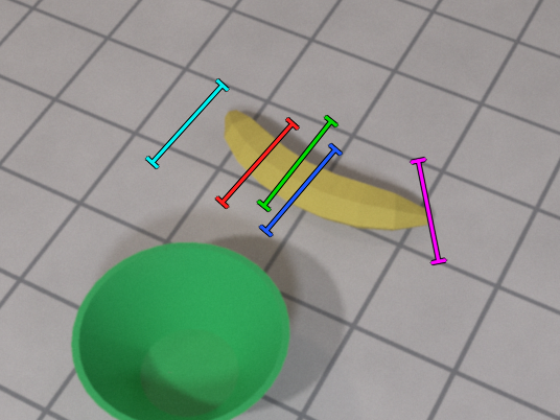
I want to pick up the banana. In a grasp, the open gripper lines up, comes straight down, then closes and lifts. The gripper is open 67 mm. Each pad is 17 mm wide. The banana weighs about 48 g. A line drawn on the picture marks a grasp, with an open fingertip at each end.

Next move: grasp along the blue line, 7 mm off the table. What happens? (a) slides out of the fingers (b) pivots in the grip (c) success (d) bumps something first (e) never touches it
c
